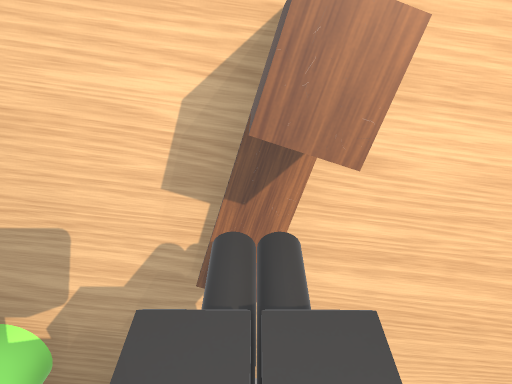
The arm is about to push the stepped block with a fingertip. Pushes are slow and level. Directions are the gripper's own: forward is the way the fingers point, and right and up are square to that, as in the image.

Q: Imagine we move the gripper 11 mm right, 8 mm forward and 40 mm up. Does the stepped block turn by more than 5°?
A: No

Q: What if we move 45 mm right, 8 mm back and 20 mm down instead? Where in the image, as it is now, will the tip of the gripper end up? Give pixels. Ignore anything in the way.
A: (394, 322)

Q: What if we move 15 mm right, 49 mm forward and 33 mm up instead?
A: (297, 104)
